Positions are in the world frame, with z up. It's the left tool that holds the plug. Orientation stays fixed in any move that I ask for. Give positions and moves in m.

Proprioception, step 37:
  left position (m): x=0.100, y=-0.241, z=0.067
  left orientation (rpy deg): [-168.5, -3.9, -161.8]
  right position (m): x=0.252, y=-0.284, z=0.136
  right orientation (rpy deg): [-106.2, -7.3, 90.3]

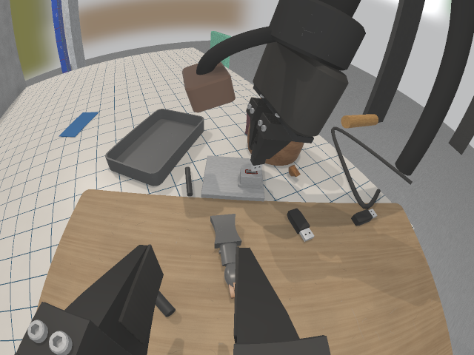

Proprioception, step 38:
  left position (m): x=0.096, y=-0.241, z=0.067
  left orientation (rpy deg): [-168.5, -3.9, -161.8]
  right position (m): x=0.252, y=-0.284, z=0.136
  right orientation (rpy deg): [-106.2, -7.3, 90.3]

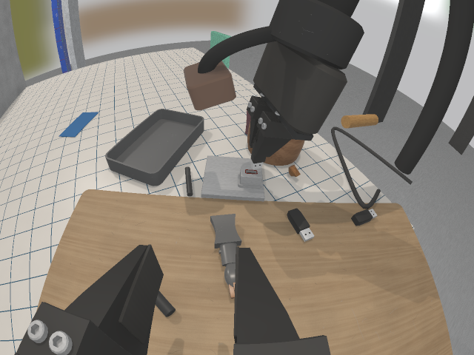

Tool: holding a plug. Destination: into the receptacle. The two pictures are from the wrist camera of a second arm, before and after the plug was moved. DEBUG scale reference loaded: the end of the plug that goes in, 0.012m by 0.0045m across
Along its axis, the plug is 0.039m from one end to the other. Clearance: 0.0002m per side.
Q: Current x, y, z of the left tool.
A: x=0.096, y=-0.241, z=0.067
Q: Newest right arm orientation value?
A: [-106.2, -7.3, 90.3]
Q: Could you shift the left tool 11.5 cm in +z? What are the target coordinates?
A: x=0.096, y=-0.241, z=0.182
